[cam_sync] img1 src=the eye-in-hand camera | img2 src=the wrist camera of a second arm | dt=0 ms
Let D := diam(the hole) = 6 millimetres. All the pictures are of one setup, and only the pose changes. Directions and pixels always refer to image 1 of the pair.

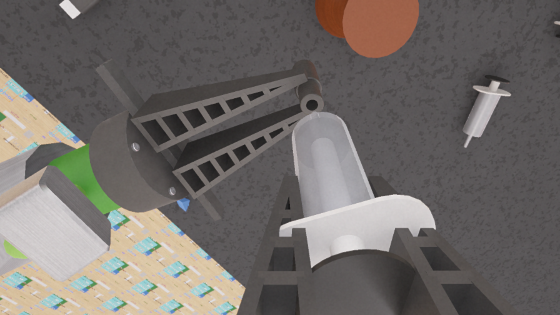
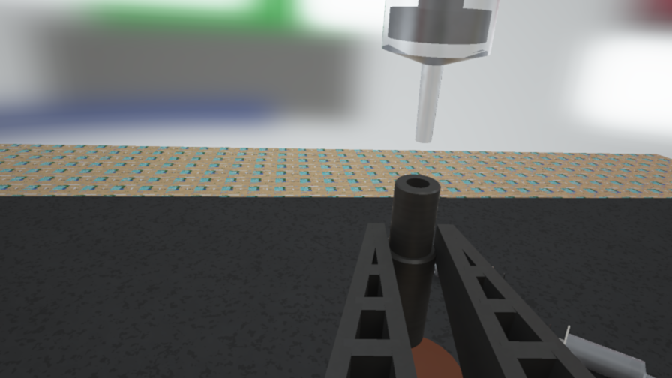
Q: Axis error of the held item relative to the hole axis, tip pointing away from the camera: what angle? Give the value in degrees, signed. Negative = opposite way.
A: 0
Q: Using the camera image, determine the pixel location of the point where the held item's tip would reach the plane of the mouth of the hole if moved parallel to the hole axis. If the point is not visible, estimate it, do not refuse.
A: [312, 105]
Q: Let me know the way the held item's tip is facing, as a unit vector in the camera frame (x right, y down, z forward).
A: [-0.02, -0.54, 0.84]

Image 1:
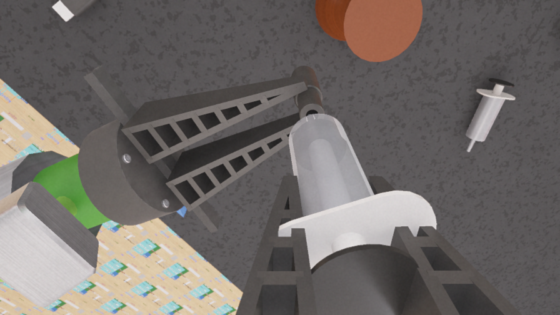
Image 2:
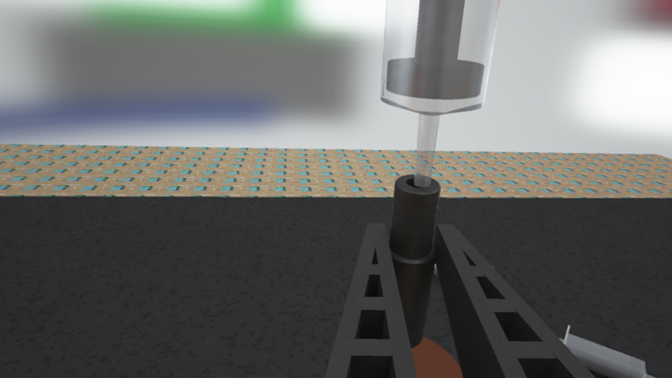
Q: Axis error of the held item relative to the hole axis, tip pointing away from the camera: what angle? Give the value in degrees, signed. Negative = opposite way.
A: 1
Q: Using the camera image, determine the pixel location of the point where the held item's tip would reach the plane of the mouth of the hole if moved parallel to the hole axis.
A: [310, 117]
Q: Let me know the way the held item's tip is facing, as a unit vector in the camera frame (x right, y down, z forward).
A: [-0.05, -0.52, 0.85]

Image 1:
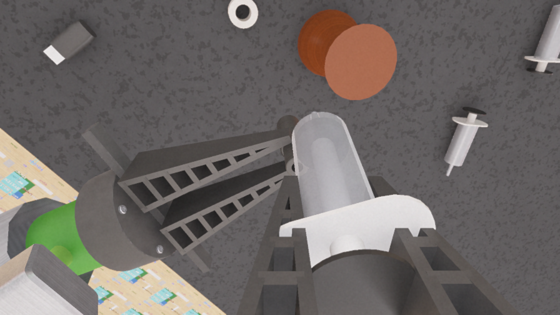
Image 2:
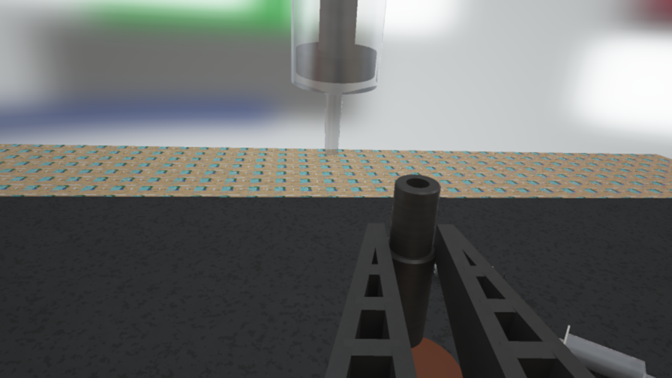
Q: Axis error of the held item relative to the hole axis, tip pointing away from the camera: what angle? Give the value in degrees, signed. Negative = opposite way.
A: -2
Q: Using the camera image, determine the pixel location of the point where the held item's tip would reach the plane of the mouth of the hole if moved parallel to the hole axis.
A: [314, 115]
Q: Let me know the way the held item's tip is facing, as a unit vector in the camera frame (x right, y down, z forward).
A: [-0.02, -0.54, 0.84]

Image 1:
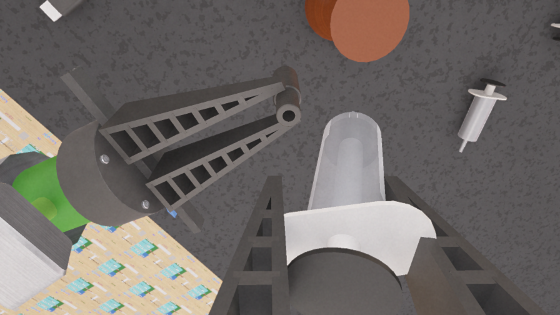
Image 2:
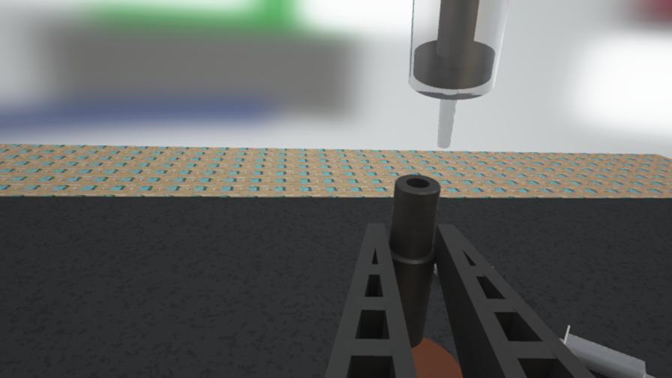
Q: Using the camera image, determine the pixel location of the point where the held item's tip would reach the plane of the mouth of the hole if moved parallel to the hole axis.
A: [353, 114]
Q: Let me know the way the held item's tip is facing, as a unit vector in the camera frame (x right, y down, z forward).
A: [0.20, -0.54, 0.82]
